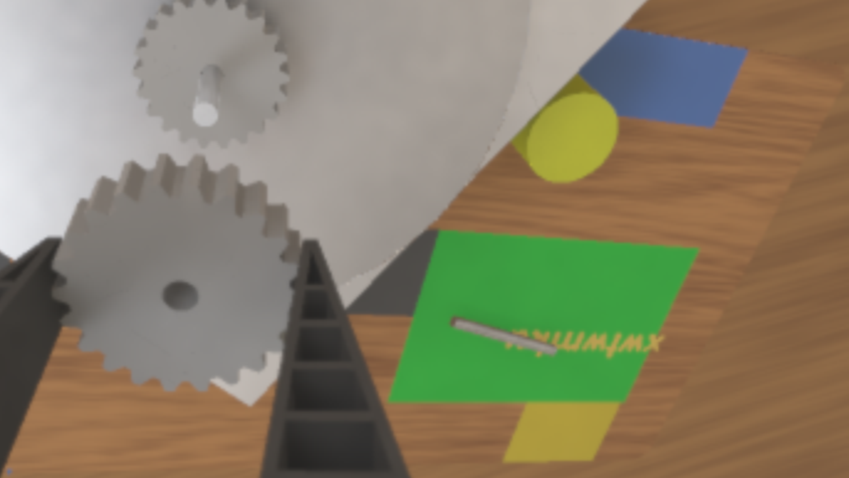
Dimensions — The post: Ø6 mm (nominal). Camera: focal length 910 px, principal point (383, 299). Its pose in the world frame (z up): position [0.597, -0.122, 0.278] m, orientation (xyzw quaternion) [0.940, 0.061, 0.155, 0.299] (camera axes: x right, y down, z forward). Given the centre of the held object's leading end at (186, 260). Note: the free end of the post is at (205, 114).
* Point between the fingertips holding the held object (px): (186, 269)
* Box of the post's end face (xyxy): [192, 102, 217, 126]
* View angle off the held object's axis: 32 degrees
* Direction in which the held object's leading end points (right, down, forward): [-0.09, -0.56, 0.83]
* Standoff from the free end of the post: 66.6 mm
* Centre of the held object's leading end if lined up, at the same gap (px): (184, 229)
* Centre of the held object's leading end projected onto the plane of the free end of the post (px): (206, 139)
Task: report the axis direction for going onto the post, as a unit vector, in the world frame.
[0.16, -0.10, -0.98]
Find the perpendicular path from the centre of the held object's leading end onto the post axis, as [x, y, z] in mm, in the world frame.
[-0.8, 6.0, -0.8]
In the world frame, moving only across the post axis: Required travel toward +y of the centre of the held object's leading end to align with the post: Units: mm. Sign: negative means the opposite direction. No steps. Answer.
6.0
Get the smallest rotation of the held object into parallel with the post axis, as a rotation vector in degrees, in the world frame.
[-5, 1, -1]
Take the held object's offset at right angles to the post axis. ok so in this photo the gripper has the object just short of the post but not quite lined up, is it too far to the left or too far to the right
too far to the right
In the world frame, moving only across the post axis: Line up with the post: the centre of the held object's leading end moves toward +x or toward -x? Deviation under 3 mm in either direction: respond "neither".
neither
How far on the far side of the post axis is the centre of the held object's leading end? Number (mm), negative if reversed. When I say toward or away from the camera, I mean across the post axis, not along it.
6.0
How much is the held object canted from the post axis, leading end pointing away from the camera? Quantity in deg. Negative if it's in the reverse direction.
-5
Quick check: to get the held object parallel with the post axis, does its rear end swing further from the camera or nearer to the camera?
Nearer
